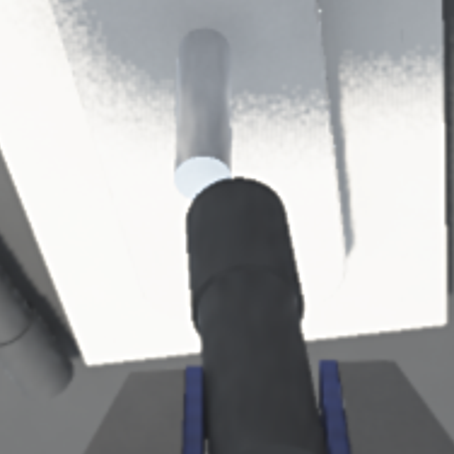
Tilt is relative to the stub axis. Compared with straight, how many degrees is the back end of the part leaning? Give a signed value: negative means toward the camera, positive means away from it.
-11.1°
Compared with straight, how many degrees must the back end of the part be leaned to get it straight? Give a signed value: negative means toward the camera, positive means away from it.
+11.1°
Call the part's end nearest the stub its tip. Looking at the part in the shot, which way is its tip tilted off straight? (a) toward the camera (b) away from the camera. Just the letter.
b
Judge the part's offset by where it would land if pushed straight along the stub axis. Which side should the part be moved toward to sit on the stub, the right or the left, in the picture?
left
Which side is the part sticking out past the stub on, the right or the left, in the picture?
right
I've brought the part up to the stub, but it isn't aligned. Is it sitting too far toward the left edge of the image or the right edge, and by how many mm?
The right edge, 3.8 mm
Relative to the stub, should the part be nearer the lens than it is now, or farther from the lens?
Farther
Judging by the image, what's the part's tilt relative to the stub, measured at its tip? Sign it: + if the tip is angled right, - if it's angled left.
-3.2°
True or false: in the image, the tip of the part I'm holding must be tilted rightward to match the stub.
True
